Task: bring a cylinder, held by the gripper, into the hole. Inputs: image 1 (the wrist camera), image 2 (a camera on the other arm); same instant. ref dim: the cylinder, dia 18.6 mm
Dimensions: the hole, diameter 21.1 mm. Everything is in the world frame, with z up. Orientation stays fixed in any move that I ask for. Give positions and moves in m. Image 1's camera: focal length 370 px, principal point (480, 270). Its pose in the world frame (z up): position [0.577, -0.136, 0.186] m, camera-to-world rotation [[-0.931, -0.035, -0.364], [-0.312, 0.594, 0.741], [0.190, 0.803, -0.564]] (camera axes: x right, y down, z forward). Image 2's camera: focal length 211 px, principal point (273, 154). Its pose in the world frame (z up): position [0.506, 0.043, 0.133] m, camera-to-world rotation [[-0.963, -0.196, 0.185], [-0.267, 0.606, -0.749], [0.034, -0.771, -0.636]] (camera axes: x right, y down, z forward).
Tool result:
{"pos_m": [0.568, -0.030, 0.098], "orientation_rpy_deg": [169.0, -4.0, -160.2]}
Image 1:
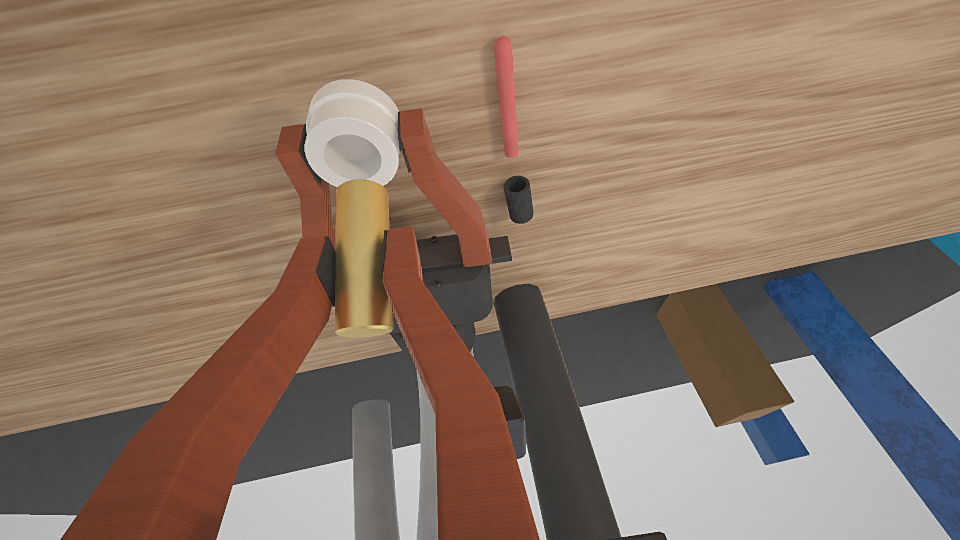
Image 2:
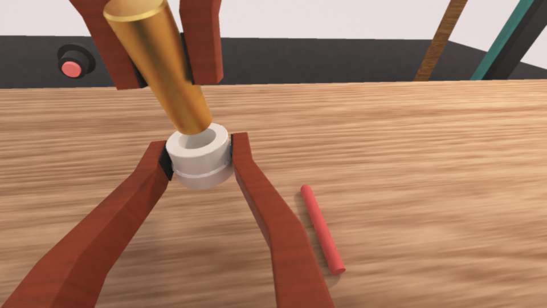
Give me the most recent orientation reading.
[169.0, -4.0, -160.2]

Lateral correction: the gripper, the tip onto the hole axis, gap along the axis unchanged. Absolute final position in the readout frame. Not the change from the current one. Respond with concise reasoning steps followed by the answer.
Now at [0.568, -0.030, 0.098]
Move by [0.005, -0.004, 0.000]
x: 0.568 + 0.005 = 0.573
y: -0.030 - 0.004 = -0.034
z: 0.098 + 0.000 = 0.098
Answer: [0.573, -0.034, 0.098]
